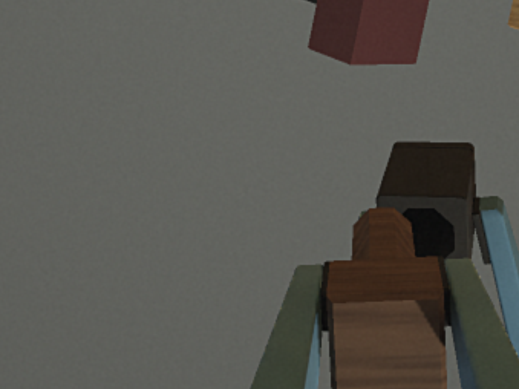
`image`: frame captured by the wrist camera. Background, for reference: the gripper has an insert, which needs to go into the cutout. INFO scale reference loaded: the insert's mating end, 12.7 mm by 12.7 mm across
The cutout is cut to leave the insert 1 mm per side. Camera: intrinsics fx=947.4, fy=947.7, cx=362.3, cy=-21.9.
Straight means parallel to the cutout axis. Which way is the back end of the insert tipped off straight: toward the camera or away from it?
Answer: The back end is tipped toward the camera.

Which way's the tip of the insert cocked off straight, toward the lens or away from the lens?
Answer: Away

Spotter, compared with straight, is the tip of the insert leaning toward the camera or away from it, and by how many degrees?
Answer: Away from the camera, 11.7°

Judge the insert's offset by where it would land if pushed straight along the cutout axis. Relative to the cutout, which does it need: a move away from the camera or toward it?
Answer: away

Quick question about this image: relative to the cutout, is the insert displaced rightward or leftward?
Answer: It's displaced leftward.

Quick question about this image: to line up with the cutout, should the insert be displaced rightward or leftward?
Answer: It should be displaced rightward.

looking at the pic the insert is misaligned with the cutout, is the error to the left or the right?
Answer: to the left

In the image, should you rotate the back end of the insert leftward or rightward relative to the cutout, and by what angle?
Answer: Leftward, 7.1°
